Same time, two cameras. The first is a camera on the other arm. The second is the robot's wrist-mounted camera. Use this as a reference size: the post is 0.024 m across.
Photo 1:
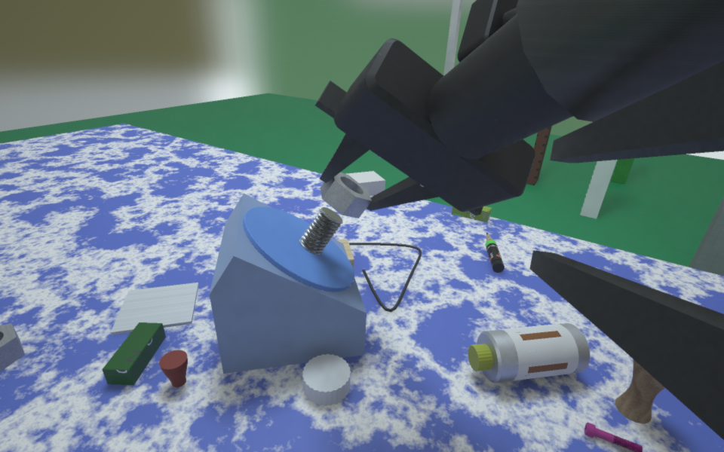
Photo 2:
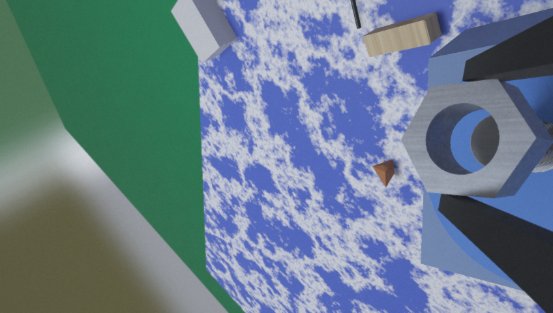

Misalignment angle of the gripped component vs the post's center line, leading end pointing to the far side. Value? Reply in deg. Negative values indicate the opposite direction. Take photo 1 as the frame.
5

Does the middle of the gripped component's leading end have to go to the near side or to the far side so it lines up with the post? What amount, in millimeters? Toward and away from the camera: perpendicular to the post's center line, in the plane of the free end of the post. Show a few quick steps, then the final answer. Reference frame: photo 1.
Photo 1: leading end at (339, 203), post at (332, 214)
Photo 2: leading end at (483, 141), post at (498, 141)
Let g be the gap along the axis, d the offset away from photo 1's camera, and s the offset to the right in photo 1
s ≈ -0.9 mm
In photo 1 it looks 11.7 mm out along the axis: 0.96 g + 0.29 d = 11.7
In photo 2 it looks 4.9 mm out along the axis: 0.4 g + 0.9 d - 0.18 s = 4.9
Solving: g = 12.2 mm, d = -0.2 mm
Answer: far side, 0.2 mm

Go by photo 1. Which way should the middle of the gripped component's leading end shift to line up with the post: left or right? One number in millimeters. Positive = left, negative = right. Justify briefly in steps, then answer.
Leading end at (339, 203), post at (332, 214)
Gap along the axis ≈ 12.2 mm
Pushed straight on, it lands at (331, 213)
Its miss has a component of 1.0 px left
Scale that way ≈ 1.12 px/mm
Offset = 1.0 / 1.12 = 0.9 mm
Answer: -0.9
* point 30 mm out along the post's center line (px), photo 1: (351, 187)
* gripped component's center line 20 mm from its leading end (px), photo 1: (351, 185)
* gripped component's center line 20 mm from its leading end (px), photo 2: (460, 139)
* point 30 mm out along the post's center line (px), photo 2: (459, 135)
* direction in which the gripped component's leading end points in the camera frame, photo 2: [0.75, 0.02, 0.66]
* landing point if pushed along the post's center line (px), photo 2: (497, 143)
